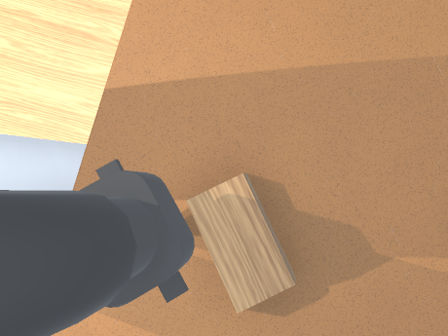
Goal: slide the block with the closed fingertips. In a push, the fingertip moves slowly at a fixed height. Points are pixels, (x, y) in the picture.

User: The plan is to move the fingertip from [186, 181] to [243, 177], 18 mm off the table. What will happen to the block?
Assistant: It slides, and turns clockwise by about 15° (seen from above).
